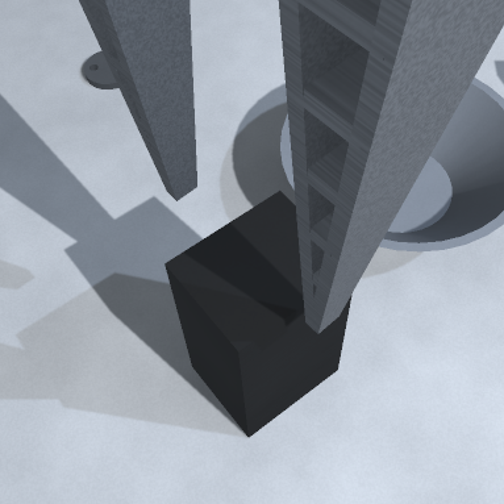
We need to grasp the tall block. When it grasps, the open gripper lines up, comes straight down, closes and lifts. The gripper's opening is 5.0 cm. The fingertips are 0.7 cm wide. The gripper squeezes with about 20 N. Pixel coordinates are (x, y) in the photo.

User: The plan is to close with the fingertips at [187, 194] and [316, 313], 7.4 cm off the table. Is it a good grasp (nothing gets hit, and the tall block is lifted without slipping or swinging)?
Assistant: No
